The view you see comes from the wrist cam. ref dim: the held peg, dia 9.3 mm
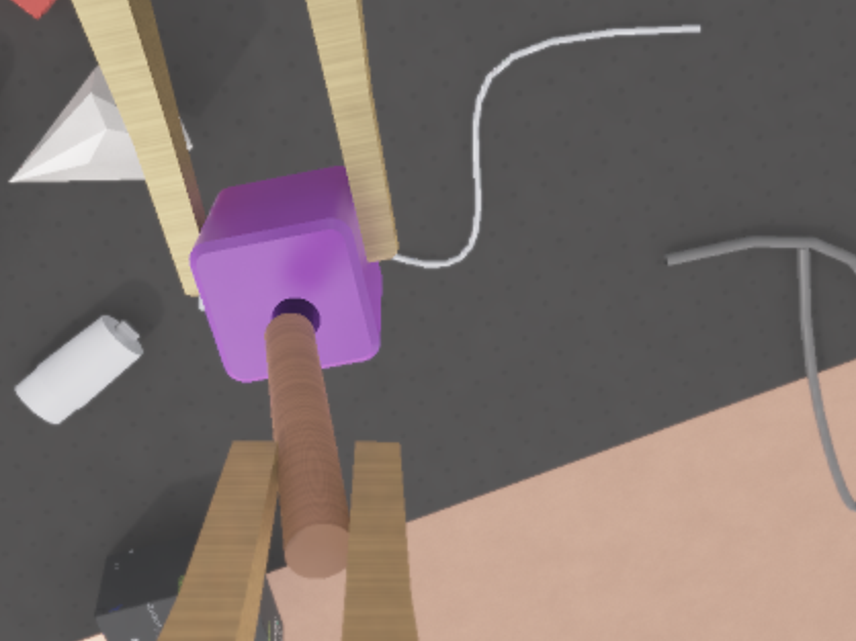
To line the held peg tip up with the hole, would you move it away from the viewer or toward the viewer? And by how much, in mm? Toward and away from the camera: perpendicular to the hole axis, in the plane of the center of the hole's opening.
away, 3.7 mm
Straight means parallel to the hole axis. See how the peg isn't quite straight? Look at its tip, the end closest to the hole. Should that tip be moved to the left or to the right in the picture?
Right
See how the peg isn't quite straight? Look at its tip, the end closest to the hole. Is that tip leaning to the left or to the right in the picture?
Left
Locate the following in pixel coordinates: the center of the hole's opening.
[296, 319]
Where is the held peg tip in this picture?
[289, 335]
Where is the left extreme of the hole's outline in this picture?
[271, 314]
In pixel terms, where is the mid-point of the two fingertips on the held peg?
[317, 457]
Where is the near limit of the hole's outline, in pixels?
[300, 298]
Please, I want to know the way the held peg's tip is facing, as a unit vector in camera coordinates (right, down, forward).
[-0.19, -0.46, 0.87]
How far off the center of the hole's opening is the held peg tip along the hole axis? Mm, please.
13.4 mm
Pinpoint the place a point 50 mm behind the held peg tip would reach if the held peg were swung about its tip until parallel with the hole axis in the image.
[254, 505]
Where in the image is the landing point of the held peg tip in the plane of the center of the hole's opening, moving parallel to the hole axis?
[296, 303]
